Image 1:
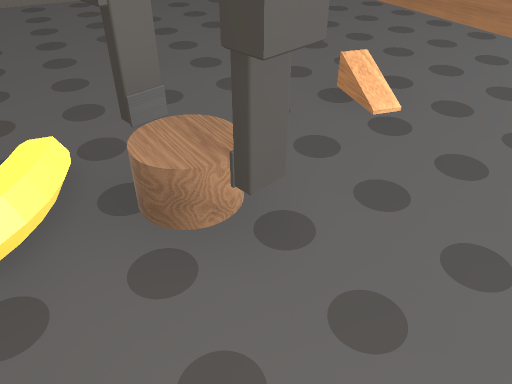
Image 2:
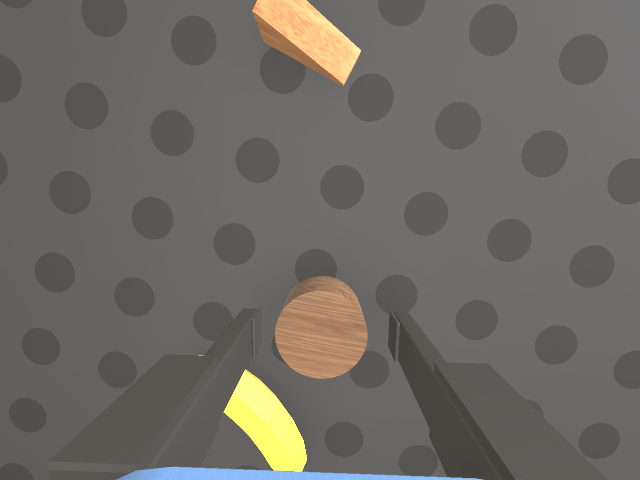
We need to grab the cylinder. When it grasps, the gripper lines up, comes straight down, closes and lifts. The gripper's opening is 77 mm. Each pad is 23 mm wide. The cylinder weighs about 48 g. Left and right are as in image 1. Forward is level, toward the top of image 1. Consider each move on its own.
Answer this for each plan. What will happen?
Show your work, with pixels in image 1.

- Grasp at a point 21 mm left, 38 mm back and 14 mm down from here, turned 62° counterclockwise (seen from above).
Open fingertips: (44, 233) and (225, 201)
Their height above the table: 15 mm
Way in: a finger hits the cylinder at (221, 161).
Answer: A finger hits the cylinder on the way in.

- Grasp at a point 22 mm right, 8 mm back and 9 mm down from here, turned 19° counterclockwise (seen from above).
Open fingertips: (174, 153) and (315, 191)
Their height above the table: 20 mm
Way in: a finger hits the cylinder at (156, 138).
Answer: A finger hits the cylinder on the way in.

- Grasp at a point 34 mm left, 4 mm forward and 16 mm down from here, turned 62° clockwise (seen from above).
Open fingertips: (88, 213) and (166, 136)
Their height above the table: 14 mm
Way in: clear.
The fingers overlap it by 20 mm from their tips.
They meet a corner or a slope.
That's too steep for friction to hold.
Answer: It slips out as the fingers close.

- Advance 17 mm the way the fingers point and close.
Open fingertips: (154, 148) and (250, 207)
Their height above the table: 12 mm
Way in: clear.
The fingers overlap it by 21 mm from their tips.
Width at the pads: 54 mm
Once gripped, the pads press on it head-on.
Weight: about 48 g
Center of mass: (188, 168), 4 mm horizontally from the middle of where it's gripped
The pads can hold that.
Answer: It's held firmly, and lifts cleanly.

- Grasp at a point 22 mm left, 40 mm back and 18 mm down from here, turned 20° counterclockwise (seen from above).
Open fingertips: (71, 203) and (213, 252)
Their height above the table: 12 mm
Way in: a finger hits the banana at (30, 195).
Answer: A finger hits the banana on the way in.
